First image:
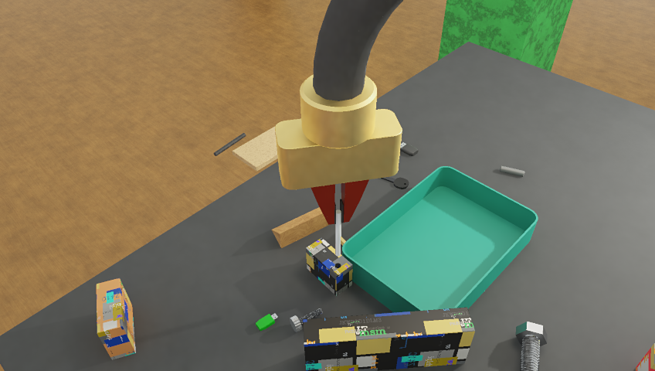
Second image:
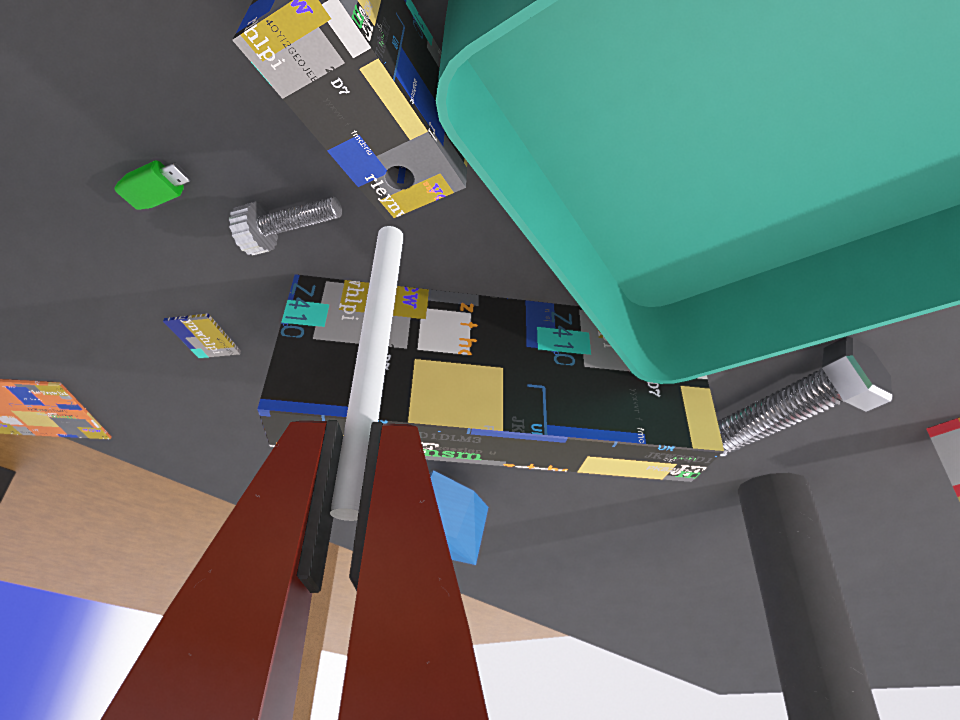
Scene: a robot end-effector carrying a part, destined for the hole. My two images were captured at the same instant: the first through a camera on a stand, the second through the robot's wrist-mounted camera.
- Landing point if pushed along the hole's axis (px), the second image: (399, 179)
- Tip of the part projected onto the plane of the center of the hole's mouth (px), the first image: (337, 265)
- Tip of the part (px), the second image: (390, 235)
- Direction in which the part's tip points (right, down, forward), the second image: [0.02, -0.82, 0.57]
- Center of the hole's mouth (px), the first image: (337, 265)
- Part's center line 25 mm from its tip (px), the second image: (379, 308)
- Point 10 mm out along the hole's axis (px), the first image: (337, 260)
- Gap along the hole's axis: 22.9 mm
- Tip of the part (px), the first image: (337, 254)
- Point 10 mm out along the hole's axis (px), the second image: (395, 201)
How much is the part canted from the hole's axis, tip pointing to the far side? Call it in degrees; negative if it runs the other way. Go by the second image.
0
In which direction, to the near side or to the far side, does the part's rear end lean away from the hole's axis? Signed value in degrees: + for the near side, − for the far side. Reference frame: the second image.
0
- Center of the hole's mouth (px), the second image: (399, 178)
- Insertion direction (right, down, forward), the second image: [0.03, -0.82, 0.57]
